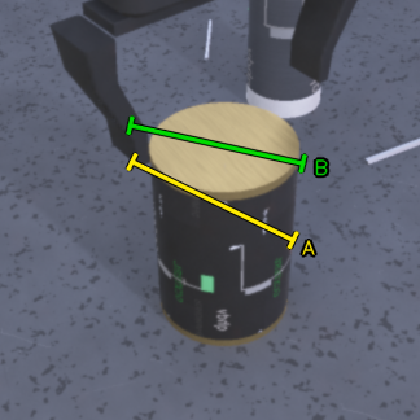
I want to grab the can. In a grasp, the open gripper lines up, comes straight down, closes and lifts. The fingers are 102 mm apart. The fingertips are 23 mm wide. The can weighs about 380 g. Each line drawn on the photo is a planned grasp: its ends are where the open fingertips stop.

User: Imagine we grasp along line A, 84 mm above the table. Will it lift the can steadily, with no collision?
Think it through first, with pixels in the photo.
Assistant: Open fingertips: (132, 161) and (293, 240)
Way in: clear.
The fingers overlap it by 26 mm from their tips.
Width at the pads: 72 mm
Once gripped, the pads press on it about 5° from head-on.
Weight: about 380 g
Center of mass: (223, 226), 14 mm horizontally from the middle of where it's gripped
The pads can hold that.
Answer: Yes.
